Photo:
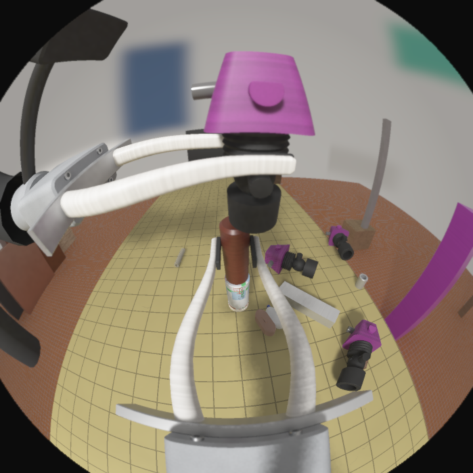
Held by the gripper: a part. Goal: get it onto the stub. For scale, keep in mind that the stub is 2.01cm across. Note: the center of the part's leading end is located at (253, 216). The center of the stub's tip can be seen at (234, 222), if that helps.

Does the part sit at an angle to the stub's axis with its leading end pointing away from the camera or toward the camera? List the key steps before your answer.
If it were straight, the part would be seen about 54° from end-on
It's seen about 50° from end-on
Its back end leans 54 - 50 = 4° toward the camera, so its leading end points away from the camera
Answer: away
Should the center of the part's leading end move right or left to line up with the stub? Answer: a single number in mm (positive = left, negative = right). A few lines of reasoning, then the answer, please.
Leading end at (253, 216), stub at (234, 222)
Gap along the axis ≈ 2.3 mm
Pushed straight on, it lands at (252, 219)
Its miss has a component of 18.5 px right
Scale that way ≈ 1.56 px/mm
Offset = 18.5 / 1.56 = 11.9 mm
Answer: +11.9
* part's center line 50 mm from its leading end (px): (256, 138)
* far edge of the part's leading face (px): (252, 202)
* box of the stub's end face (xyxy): [221, 214, 247, 230]
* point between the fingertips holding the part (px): (281, 150)
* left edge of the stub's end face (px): (221, 222)
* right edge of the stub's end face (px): (247, 222)
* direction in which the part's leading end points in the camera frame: [0.02, 0.67, 0.74]
